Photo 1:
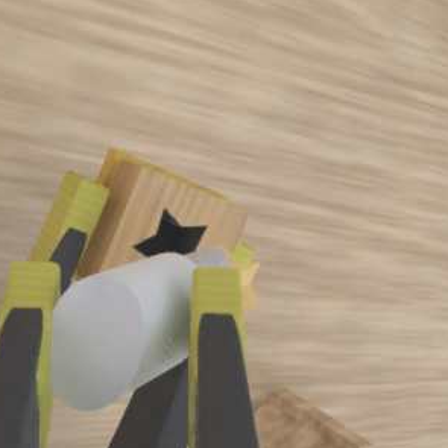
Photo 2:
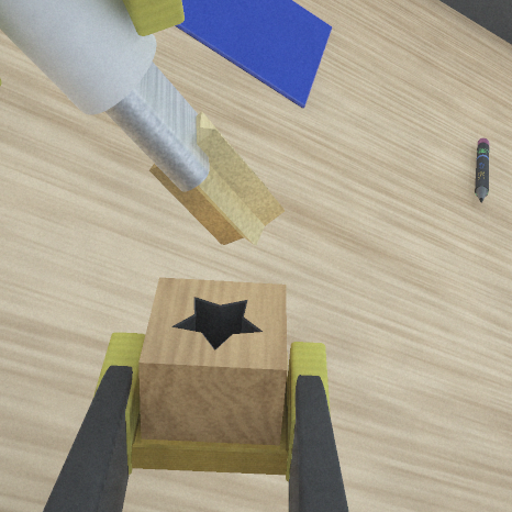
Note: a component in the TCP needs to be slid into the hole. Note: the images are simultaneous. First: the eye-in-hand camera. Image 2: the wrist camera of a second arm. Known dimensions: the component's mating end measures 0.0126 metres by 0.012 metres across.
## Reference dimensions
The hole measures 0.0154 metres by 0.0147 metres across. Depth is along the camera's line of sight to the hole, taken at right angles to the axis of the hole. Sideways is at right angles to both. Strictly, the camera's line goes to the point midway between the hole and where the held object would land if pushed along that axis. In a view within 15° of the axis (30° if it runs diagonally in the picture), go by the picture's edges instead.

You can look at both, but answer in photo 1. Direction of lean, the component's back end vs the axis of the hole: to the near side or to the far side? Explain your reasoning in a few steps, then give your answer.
Tip at (232, 280)
50 mm back along its center line: (121, 330)
If it were straight, that would be at (359, 349)
The difference has a component of 185.4 px to the near side
At about 6.55 px/mm, that's 185.4 / 6.55 = 28.3 mm
Its back end leans asin(28.3 / 50) = 34° that way, so its tip points to the far side
=> Near side
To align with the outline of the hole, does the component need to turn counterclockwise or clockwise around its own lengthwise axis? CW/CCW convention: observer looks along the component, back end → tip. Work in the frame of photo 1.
Clockwise
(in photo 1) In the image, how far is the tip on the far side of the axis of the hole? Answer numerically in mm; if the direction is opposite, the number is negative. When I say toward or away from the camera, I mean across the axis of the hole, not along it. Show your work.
Photo 1: tip at (232, 280), hole at (173, 248)
Photo 2: tip at (253, 221), hole at (218, 320)
Let g be the gap along the axis, d the offset away from photo 1's camera, and s the offset downward in photo 1
s ≈ -0.1 mm
In photo 1 it looks 12.3 mm out along the axis: 0.34 g + 0.94 d = 12.3
In photo 2 it looks 16.7 mm out along the axis: 0.8 g - 0.09 d - 0.59 s = 16.7
Solving: g = 21.4 mm, d = 5.3 mm
=> 5.3
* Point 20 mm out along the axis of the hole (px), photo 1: (205, 266)
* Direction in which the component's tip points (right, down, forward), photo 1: [0.34, 0.01, 0.94]
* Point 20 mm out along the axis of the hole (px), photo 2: (221, 225)
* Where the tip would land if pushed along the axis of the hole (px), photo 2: (247, 323)
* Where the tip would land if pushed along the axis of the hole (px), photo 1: (195, 260)
